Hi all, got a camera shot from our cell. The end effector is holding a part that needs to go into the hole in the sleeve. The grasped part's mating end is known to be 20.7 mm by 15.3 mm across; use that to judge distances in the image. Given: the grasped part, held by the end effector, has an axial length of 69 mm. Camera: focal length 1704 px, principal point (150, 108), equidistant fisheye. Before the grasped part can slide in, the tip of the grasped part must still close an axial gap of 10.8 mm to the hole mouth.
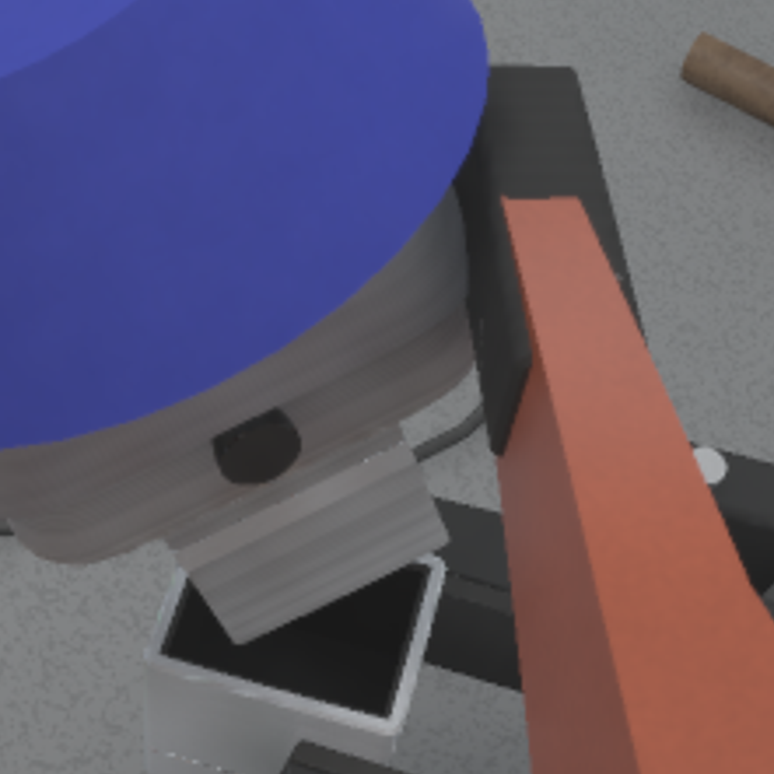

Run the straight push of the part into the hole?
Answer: Not yet. Swing the part's tail end 22 deg right, pivoting on its tip. Turn it 36 deg clockwise, as seen from its tail end. Shift the part 2.6 mm toward the camera. Then push it straight in.
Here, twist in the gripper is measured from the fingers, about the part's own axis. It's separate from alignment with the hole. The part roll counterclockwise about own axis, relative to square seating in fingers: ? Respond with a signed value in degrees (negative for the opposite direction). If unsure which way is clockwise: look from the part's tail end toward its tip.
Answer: 16
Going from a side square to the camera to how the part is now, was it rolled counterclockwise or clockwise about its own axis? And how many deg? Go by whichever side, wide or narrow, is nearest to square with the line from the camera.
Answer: 3 deg clockwise
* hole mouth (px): (298, 610)
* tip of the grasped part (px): (316, 534)
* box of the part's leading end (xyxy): [195, 430, 445, 643]
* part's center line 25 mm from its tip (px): (227, 371)
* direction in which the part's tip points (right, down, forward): [0.36, 0.70, 0.62]
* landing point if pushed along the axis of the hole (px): (307, 587)
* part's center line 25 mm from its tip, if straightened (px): (343, 385)
